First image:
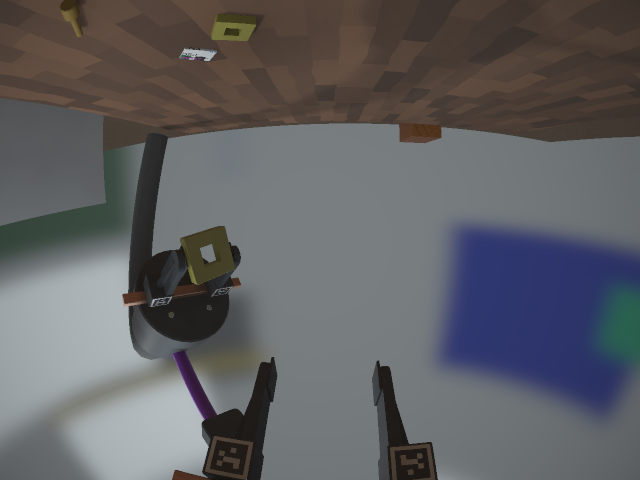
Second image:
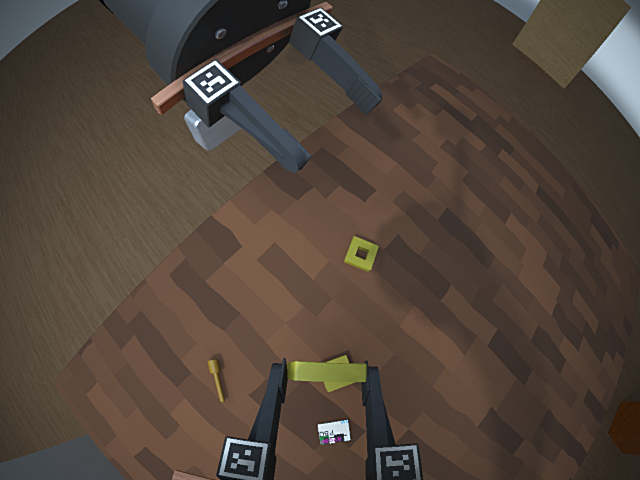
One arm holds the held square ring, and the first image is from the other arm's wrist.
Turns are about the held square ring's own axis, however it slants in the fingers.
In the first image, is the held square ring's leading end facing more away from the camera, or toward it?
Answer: toward

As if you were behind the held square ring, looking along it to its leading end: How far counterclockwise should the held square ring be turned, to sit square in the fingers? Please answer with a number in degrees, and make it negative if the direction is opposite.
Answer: 13

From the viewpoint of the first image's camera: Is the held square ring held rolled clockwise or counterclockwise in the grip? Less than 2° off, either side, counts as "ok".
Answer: counterclockwise

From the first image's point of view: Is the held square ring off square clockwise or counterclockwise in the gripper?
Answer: counterclockwise
